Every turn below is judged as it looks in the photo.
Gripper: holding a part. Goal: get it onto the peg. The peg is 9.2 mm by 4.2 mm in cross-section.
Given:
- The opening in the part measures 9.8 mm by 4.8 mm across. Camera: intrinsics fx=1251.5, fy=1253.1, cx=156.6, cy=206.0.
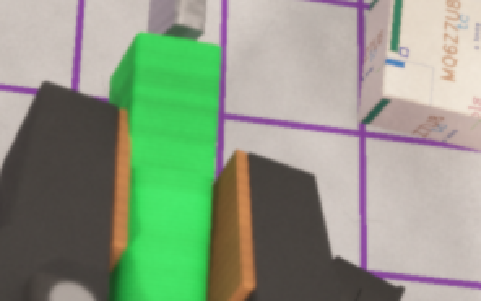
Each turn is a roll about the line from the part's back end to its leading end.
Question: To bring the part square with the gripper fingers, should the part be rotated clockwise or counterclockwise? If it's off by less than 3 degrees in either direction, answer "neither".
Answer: clockwise
